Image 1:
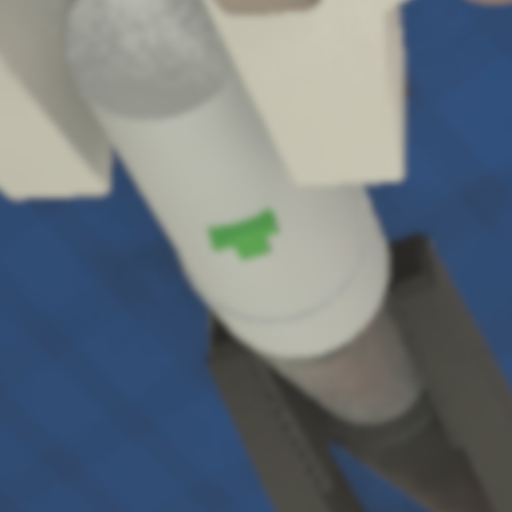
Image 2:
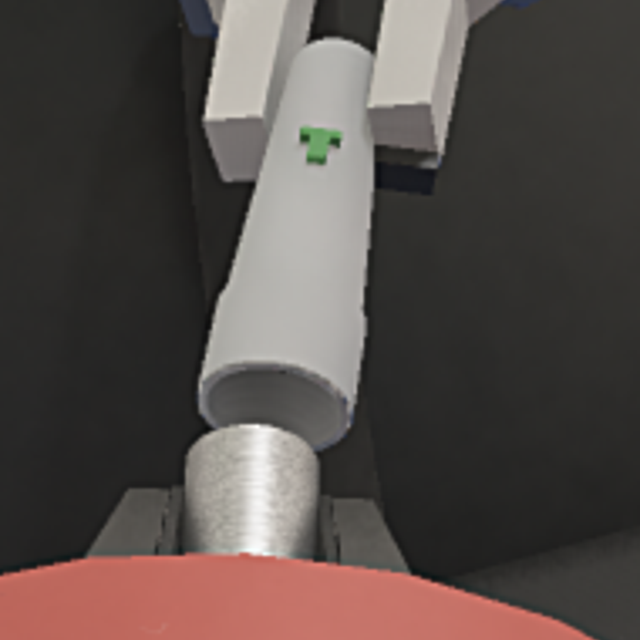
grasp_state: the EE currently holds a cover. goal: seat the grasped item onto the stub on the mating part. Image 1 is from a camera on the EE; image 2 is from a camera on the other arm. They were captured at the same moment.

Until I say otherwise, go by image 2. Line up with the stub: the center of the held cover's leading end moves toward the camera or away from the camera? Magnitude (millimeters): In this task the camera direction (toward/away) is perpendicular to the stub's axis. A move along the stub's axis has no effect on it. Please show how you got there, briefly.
Image 2: leading end at [273, 410], stub at [252, 466]
Image 1: leading end at [298, 268], stub at [302, 298]
Let g be the gap along the axis, d the offset away from image 2's camera, and s the offset to the right in image 2
s ≈ 2.6 mm
In image 2 it looks 8.0 mm out along the axis: 0.8 g - 0.61 d + 0.01 s = 8.0
In image 1 it looks 2.9 mm out along the axis: 0.41 g + 0.8 d - 0.45 s = 2.9
Solving: g = 10.0 mm, d = 0.0 mm
Answer: 0.0 mm
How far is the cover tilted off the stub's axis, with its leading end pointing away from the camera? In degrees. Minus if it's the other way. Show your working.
Leading end at [273, 410]
50 mm back along its center line: [320, 159]
If it were straight, that would be at [283, 174]
The difference has a component of 17.6 px toward the camera
At about 4.87 px/mm, that's 17.6 / 4.87 = 3.6 mm
Its tail end leans asin(3.6 / 50) = 4° that way, so its leading end points away from the camera
Answer: 4
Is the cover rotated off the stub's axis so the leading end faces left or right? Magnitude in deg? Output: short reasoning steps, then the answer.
Leading end at [273, 410]
50 mm back along its center line: [320, 159]
If it were straight, that would be at [283, 174]
The difference has a component of 36.4 px right
At about 6.19 px/mm, that's 36.4 / 6.19 = 5.9 mm
Its tail end leans asin(5.9 / 50) = 7° that way, so its leading end points left
Answer: left, 7°
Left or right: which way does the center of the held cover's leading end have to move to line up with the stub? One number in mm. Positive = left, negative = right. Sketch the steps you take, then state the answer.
Leading end at [273, 410], stub at [252, 466]
Gap along the axis ≈ 10.0 mm
Pushed straight on, it lands at [271, 467]
Its miss has a component of 19.2 px right
Scale that way ≈ 7.3 px/mm
Offset = 19.2 / 7.3 = 2.6 mm
Answer: 2.6
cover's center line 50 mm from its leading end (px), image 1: [208, 118]
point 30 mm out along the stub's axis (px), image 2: [260, 307]
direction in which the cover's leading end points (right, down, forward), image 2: [-0.16, 0.84, -0.52]
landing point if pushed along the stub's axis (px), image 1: [321, 292]
